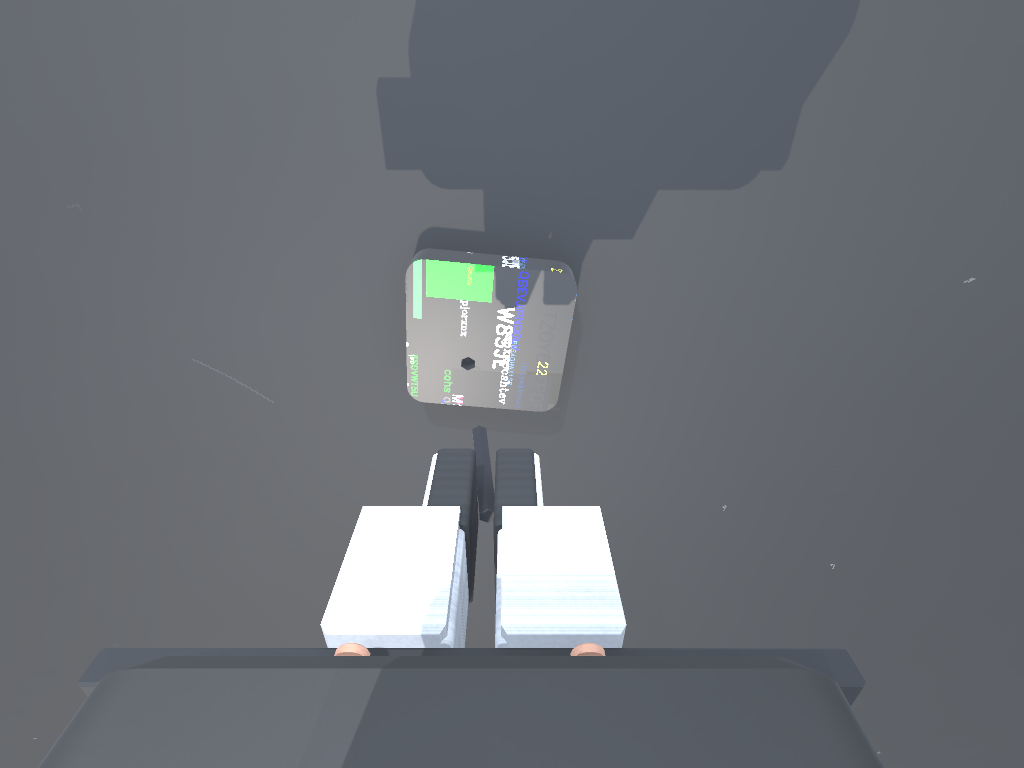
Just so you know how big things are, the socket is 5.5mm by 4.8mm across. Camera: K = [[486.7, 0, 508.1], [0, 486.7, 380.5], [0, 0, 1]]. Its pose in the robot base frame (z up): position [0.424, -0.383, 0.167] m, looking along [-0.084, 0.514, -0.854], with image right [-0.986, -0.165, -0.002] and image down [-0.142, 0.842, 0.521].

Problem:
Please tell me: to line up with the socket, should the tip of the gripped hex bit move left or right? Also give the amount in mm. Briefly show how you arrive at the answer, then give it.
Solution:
Tip at (479, 431), socket at (468, 363)
Gap along the axis ≈ 39.9 mm
Pushed straight in, it lands at (485, 364)
Its miss has a component of 17.1 px right
Scale that way ≈ 2.75 px/mm
Offset = 17.1 / 2.75 = 6.2 mm
Answer: Left, 6.2 mm
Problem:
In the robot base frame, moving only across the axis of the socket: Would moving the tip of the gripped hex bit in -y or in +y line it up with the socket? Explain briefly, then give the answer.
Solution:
Move right ≈ -6.2 mm, along [-1.00, -0.03, 0.00]
Move away from the camera ≈ 0.5 mm, along [-0.03, 1.00, 0.00]
y: -6.2 × -0.03 + 0.5 × 1.0 = 0.7 mm
Answer: +y
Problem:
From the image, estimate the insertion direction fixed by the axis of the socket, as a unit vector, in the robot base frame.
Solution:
[0.00, 0.00, -1.00]
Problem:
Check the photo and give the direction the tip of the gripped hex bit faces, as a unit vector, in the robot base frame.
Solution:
[0.11, 0.02, -0.99]
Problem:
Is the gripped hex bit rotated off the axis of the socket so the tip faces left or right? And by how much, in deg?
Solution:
Left, 7 degrees
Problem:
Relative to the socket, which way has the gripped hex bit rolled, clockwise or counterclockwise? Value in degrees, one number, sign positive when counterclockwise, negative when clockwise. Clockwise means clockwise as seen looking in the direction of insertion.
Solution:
6
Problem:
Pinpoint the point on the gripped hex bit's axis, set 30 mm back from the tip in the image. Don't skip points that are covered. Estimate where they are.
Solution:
(487, 505)
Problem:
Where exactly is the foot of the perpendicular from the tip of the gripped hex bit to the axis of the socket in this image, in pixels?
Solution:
(458, 430)
